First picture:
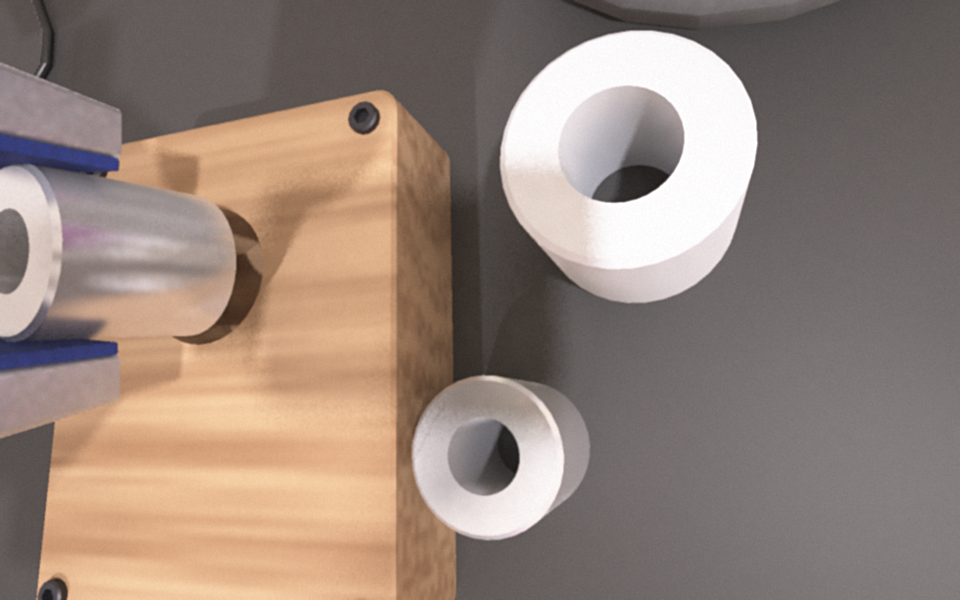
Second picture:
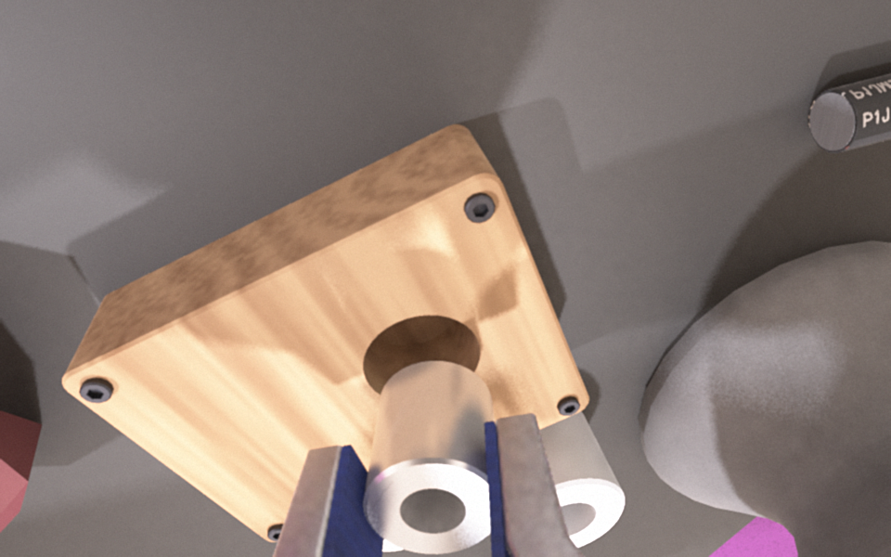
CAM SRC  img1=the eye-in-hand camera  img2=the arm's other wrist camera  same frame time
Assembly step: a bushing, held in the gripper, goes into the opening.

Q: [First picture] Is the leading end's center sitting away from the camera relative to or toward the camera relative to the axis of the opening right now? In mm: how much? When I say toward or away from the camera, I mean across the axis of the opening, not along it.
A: 4.7 mm toward
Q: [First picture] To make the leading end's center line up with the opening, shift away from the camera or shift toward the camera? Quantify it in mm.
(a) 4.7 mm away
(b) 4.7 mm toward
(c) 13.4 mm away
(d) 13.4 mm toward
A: a
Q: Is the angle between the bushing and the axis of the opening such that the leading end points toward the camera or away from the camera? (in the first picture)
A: toward
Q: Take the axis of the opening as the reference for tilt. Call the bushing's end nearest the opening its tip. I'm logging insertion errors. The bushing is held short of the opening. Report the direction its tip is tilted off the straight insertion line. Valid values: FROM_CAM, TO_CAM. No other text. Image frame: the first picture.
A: TO_CAM
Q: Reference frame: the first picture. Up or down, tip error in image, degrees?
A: Up 10.3°
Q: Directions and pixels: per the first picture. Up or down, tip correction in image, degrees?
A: Down 10.3°
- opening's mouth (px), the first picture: (204, 275)
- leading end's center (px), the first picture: (188, 265)
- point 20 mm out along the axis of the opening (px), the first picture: (105, 248)
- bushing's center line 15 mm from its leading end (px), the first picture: (93, 258)
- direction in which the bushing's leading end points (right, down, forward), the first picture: [0.48, 0.02, 0.88]
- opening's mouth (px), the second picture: (422, 361)
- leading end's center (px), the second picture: (436, 406)
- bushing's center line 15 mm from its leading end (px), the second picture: (434, 462)
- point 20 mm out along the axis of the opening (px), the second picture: (439, 436)
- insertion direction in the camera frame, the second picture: [-0.19, -0.57, 0.80]
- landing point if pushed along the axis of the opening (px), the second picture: (429, 376)
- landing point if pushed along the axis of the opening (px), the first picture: (225, 276)
